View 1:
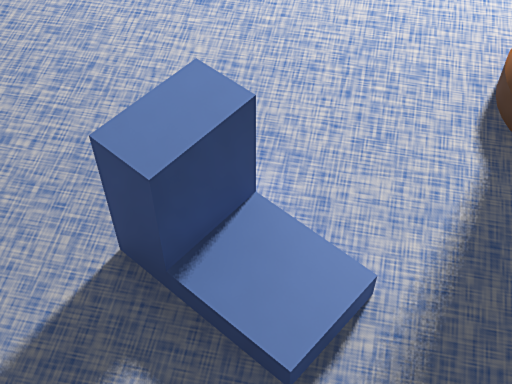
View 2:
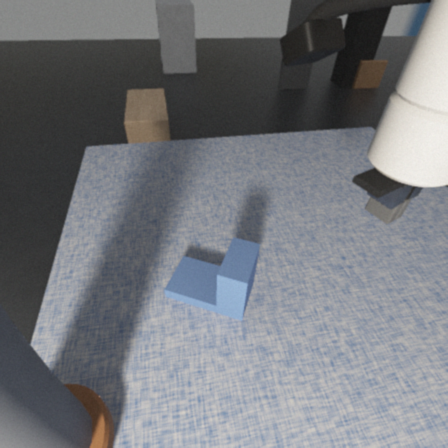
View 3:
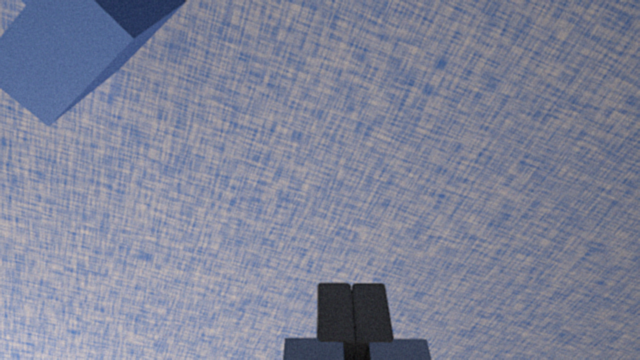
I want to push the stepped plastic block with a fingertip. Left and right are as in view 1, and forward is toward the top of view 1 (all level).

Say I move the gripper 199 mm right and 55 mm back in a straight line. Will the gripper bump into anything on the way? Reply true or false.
false
